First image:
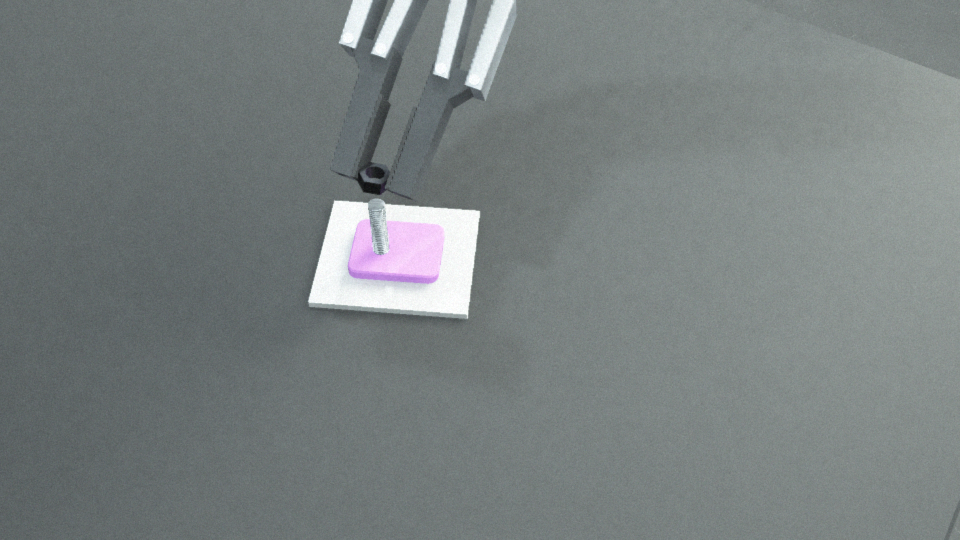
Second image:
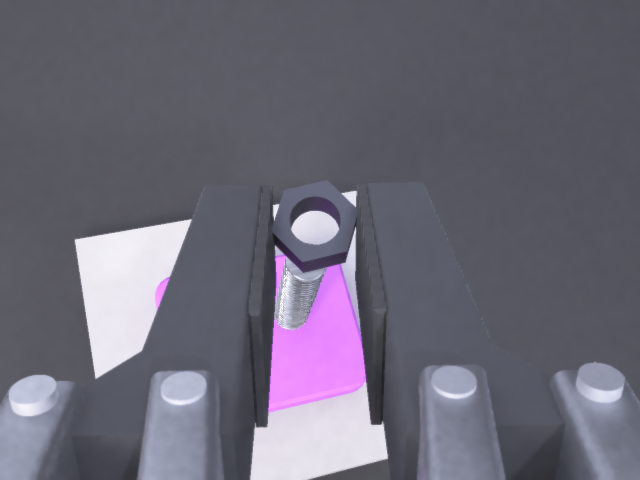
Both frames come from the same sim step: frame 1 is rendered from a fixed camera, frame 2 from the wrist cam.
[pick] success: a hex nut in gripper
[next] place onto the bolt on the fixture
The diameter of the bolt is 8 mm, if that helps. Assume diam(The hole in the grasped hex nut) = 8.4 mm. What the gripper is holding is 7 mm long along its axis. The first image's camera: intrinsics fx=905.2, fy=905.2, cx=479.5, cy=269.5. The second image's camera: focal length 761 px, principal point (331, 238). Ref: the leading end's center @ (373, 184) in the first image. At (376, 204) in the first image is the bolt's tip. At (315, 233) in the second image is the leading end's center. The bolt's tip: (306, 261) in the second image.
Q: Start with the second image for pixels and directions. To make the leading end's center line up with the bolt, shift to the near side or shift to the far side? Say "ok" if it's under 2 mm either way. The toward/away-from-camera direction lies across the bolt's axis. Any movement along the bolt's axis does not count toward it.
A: ok
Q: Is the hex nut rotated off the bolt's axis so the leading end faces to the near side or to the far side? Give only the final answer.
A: far side
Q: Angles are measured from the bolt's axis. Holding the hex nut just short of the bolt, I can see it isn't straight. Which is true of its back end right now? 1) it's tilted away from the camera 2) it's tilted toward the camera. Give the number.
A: 2
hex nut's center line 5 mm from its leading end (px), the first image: (374, 175)
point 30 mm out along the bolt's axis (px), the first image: (370, 155)
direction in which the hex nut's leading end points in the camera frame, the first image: [-0.16, 0.66, 0.73]
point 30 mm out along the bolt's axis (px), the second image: (329, 186)
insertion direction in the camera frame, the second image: [-0.14, 0.40, 0.90]
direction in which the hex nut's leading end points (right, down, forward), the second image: [-0.02, 0.31, 0.95]
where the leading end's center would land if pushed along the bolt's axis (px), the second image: (306, 261)
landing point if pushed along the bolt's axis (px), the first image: (376, 204)
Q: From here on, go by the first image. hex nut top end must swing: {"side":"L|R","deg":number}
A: {"side":"L","deg":9}
